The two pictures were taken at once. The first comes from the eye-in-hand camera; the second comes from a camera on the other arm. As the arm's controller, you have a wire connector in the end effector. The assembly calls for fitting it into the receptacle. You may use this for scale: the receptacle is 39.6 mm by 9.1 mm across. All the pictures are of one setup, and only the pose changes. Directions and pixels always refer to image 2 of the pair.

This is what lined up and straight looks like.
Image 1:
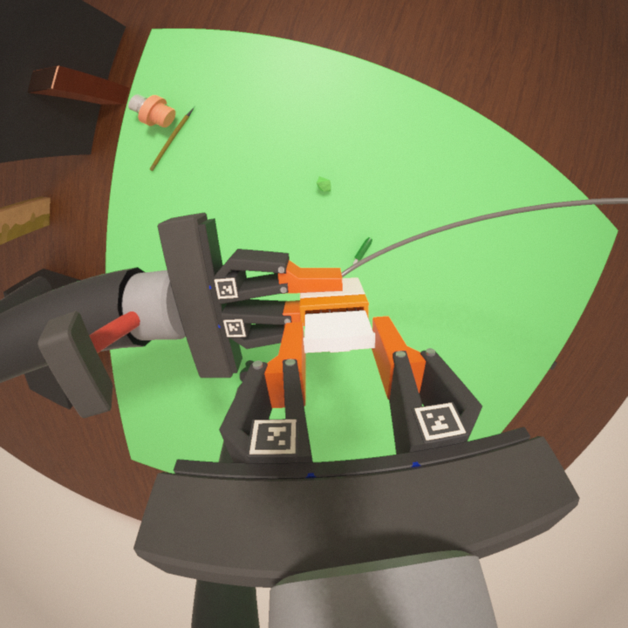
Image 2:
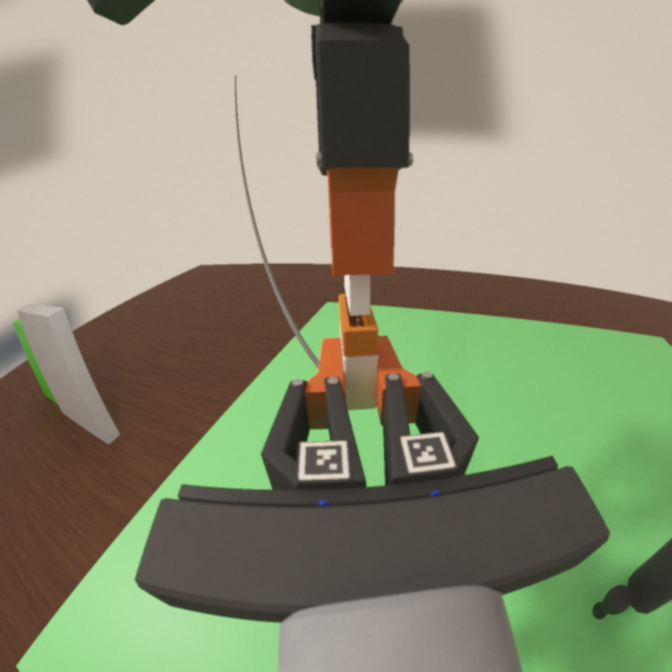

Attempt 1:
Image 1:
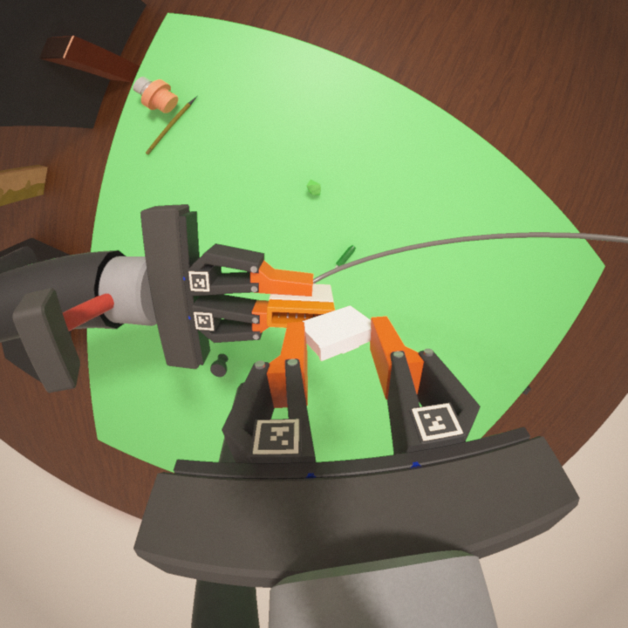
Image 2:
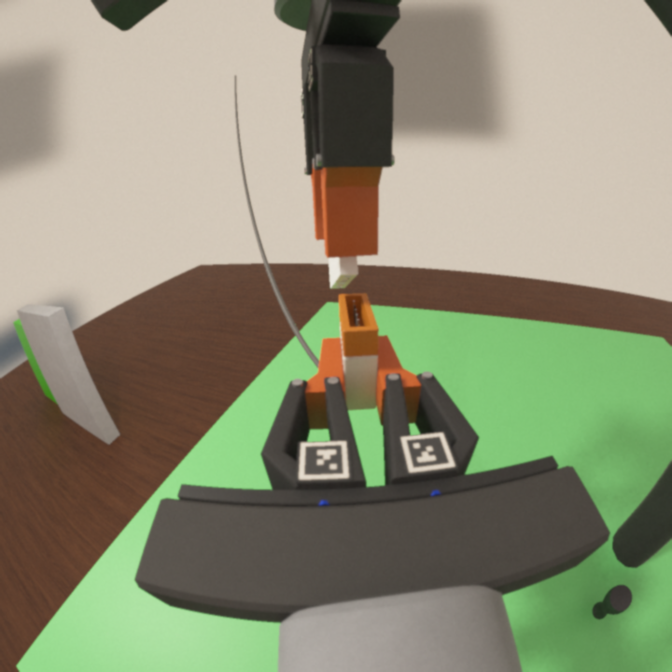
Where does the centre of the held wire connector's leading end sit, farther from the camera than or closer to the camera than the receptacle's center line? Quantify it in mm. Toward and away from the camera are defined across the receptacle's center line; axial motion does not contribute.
15.2 mm farther
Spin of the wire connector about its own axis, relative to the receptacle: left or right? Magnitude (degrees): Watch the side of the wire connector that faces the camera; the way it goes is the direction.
7° right
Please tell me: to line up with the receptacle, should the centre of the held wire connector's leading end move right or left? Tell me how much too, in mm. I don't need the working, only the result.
6.4 mm right
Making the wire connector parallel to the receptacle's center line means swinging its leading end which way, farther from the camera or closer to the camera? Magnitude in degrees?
27° farther
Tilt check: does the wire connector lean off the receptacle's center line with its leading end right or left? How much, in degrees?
3° right
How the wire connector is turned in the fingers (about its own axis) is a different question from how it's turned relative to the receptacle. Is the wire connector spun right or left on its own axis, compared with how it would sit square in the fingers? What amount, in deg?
1° left
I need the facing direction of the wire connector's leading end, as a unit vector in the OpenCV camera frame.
[0.06, 1.00, 0.00]

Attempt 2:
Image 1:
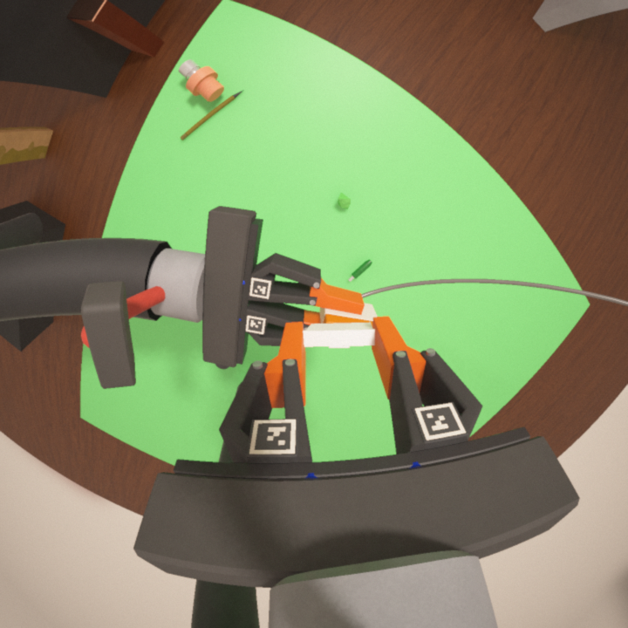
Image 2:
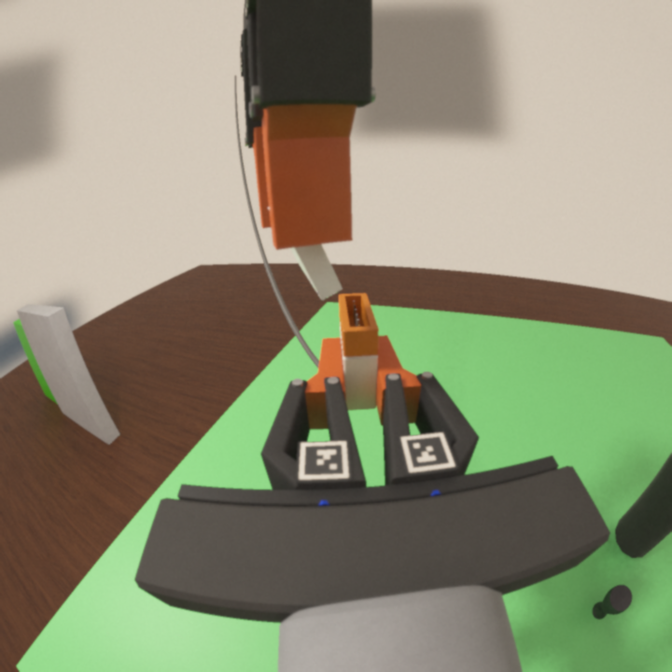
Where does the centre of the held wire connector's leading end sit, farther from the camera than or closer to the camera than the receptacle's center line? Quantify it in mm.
17.3 mm closer
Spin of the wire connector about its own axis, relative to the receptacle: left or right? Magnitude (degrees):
15° right
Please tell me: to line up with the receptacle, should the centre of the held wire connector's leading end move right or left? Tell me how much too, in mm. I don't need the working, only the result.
16.6 mm right
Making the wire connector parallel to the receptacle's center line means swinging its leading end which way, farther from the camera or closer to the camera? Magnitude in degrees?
15° closer
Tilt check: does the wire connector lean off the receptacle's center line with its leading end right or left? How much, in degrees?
20° right
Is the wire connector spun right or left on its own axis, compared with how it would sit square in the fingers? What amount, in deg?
1° left
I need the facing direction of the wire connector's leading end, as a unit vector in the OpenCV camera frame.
[0.37, 0.68, 0.63]

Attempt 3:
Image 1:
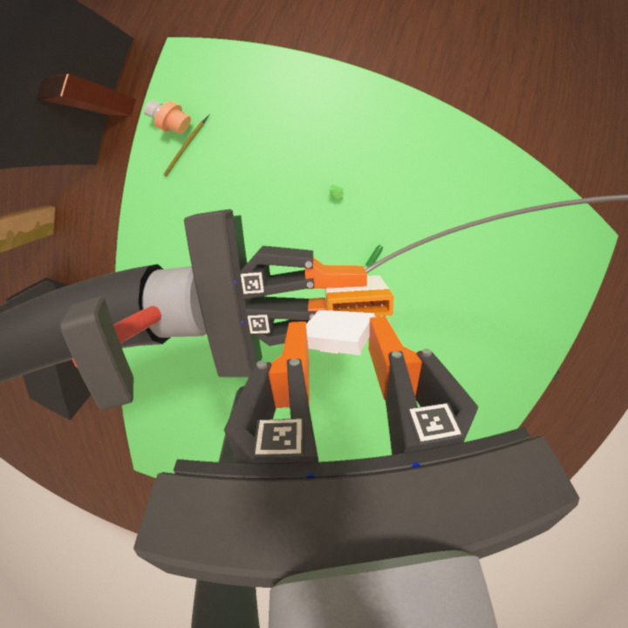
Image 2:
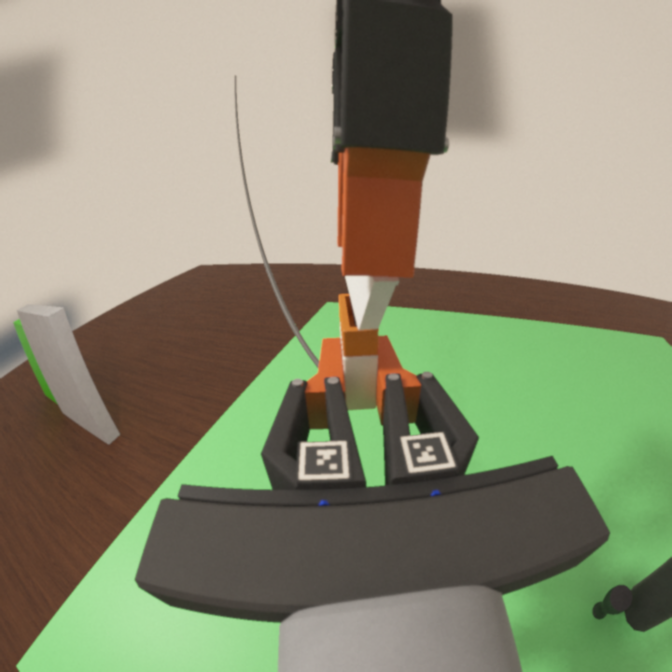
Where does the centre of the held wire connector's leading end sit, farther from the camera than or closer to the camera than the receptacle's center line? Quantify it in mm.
11.6 mm closer
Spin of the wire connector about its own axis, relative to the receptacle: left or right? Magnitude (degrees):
9° right
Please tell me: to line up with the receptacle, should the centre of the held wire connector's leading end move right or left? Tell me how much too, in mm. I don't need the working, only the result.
1.3 mm left
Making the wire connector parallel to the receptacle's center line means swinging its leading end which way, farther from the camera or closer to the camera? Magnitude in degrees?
30° closer
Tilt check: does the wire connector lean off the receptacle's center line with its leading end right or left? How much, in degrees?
10° left
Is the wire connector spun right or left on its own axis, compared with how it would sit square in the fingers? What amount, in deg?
11° right
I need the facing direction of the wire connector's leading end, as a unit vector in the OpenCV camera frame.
[-0.12, 0.54, 0.83]
